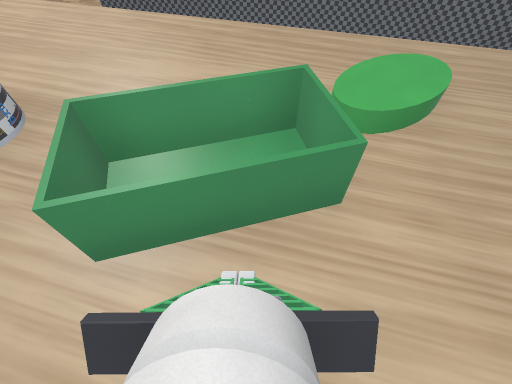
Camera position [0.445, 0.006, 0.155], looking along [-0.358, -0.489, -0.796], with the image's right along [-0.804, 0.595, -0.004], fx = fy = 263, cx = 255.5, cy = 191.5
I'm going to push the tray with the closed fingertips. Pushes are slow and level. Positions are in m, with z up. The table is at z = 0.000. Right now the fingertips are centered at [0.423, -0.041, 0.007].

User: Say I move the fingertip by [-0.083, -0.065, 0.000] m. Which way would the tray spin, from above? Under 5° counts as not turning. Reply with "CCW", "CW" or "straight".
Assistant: CCW

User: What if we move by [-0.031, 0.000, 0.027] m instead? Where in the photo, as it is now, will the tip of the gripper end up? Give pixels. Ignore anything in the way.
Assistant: [285, 225]

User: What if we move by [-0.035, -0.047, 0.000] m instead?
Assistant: [242, 194]

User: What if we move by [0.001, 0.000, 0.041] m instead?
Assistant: [232, 247]

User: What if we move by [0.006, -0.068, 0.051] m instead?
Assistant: [150, 149]

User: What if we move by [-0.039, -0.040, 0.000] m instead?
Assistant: [253, 198]
